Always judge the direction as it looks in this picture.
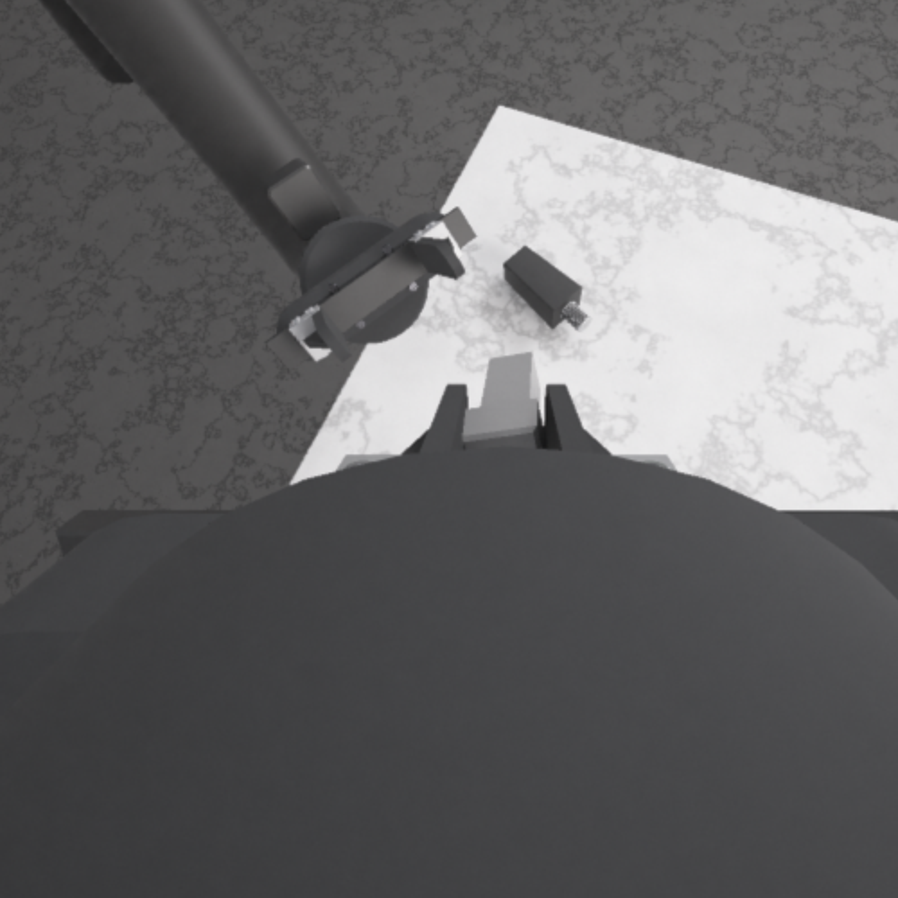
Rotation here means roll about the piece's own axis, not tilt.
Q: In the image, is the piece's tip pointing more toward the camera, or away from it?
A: Away

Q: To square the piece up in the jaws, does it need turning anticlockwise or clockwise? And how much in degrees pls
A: 13 degrees clockwise

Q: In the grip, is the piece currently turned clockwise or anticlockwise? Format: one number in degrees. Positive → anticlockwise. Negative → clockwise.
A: 13
